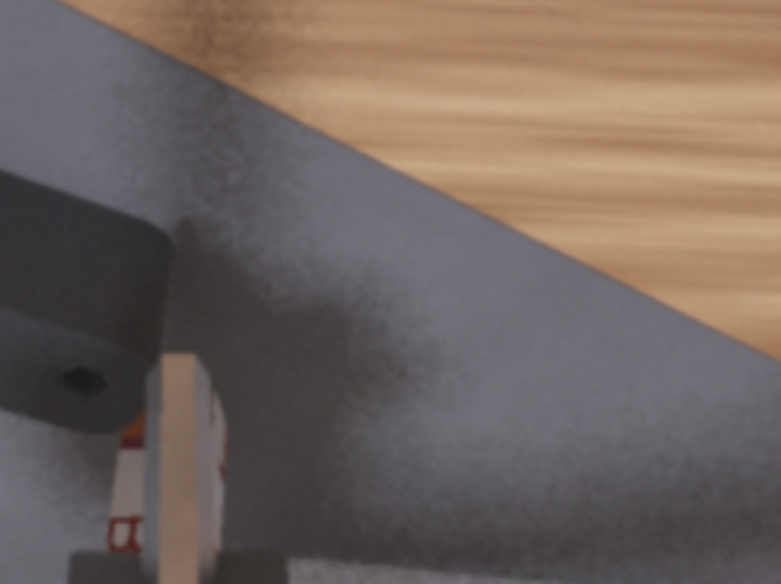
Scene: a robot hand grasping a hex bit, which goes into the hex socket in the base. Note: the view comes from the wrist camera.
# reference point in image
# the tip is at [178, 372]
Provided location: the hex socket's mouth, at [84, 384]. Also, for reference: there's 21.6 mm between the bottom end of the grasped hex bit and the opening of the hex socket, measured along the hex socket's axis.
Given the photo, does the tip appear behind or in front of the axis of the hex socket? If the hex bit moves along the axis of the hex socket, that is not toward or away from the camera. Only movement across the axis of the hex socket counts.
in front
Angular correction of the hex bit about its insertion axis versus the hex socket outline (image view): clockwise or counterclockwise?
clockwise
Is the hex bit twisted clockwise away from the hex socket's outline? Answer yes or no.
No
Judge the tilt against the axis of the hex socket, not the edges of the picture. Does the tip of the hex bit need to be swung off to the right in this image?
Yes.
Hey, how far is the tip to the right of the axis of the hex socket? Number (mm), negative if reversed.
+13.8
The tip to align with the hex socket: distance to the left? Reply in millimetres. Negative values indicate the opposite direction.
+13.8
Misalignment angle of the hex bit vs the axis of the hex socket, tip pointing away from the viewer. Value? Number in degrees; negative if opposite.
+12
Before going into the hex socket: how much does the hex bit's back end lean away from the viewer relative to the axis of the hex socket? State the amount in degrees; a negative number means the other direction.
-12
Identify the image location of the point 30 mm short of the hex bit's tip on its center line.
[178, 554]
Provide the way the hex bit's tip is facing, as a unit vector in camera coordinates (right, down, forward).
[0.00, -0.56, 0.83]
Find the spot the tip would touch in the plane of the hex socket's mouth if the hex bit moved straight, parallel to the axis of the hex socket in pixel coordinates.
[191, 254]
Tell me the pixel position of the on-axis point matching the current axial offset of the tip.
[63, 497]
